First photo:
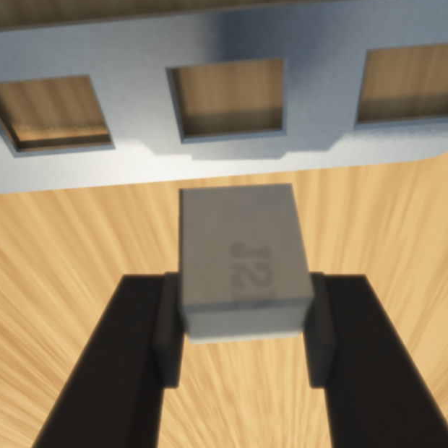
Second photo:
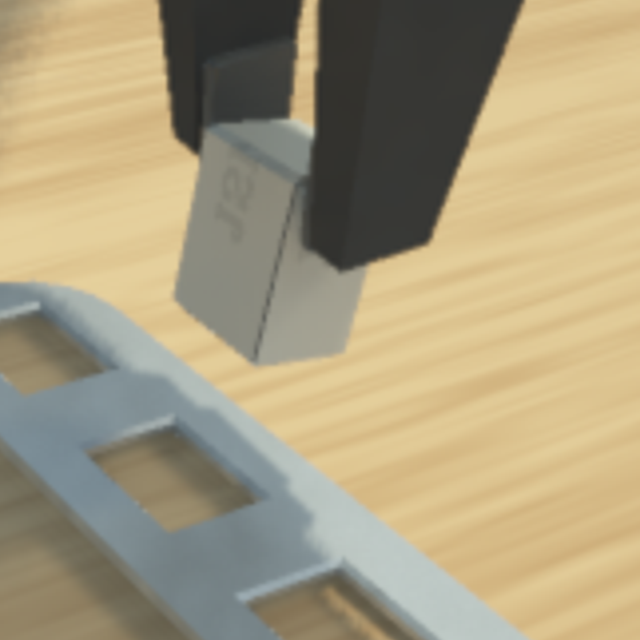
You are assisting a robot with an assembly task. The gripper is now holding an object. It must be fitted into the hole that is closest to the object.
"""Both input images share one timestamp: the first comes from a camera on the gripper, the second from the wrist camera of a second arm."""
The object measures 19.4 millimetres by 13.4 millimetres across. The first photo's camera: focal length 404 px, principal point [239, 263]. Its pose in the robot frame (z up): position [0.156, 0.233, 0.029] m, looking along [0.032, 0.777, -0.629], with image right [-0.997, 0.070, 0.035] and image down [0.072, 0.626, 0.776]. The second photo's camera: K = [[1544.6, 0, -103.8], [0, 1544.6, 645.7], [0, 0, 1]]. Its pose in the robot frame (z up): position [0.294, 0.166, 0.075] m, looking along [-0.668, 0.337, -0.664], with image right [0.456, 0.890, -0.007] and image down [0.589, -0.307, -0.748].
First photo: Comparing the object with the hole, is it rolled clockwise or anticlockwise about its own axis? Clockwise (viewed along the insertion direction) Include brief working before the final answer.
Across its leading end, its midline runs from [188, 209] to [281, 204]
Matched to the hole, that would run from [189, 211] to [281, 202]
So it's rolled about 4° clockwise
=> clockwise
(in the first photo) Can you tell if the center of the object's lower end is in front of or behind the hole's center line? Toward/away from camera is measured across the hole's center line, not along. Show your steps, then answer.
The first photo: leading end at [235, 207], hole at [230, 104]
The second photo: leading end at [254, 332], hole at [171, 470]
Let g be the gap along the axis, d the offset away from the first photo's camera, and s the offset to the right in the first photo
s ≈ 0.2 mm
In the first photo it looks 17.9 mm out along the axis: 0.49 g + 0.87 d = 17.9
In the second photo it looks 18.6 mm out along the axis: 0.82 g + 0.34 d + 0.46 s = 18.6
Solving: g = 18.3 mm, d = 10.3 mm
=> behind
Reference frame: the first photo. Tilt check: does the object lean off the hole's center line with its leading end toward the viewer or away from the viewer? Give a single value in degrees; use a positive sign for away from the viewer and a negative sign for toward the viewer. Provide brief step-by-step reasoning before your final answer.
If it were straight, the object would be seen about 43° from end-on
It's seen about 49° from end-on
Its rear end leans 49 - 43 = 6° away from the viewer, so its leading end points toward the viewer
=> -6
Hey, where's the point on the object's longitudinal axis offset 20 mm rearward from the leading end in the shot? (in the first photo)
[244, 302]
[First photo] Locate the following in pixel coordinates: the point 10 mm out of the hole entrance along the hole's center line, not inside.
[231, 133]
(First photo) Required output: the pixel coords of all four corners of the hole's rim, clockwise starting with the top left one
[169, 70], [284, 60], [283, 132], [184, 141]
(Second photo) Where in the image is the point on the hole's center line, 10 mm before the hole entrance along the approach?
[180, 407]
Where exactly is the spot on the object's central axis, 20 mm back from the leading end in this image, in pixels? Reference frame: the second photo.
[290, 179]
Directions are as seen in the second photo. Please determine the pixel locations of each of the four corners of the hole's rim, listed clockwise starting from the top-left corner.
[82, 446], [172, 418], [264, 496], [170, 528]
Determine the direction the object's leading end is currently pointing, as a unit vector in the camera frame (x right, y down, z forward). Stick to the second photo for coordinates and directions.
[-0.08, 0.80, 0.60]
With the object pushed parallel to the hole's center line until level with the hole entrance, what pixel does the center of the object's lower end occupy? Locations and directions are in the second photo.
[234, 452]
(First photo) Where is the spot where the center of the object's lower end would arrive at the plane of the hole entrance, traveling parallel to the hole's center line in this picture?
[232, 148]
